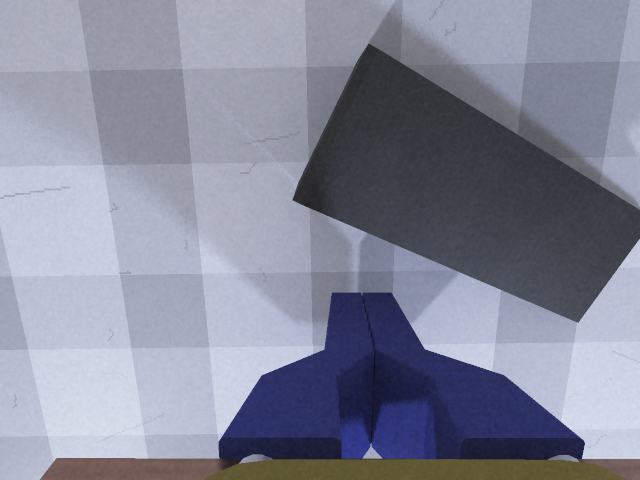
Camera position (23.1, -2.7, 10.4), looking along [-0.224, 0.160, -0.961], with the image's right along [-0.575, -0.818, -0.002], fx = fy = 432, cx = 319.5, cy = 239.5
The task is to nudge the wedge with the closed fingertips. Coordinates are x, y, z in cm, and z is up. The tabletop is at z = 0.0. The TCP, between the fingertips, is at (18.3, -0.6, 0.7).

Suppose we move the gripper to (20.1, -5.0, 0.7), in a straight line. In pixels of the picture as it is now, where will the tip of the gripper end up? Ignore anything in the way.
(479, 171)

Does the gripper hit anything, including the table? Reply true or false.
true
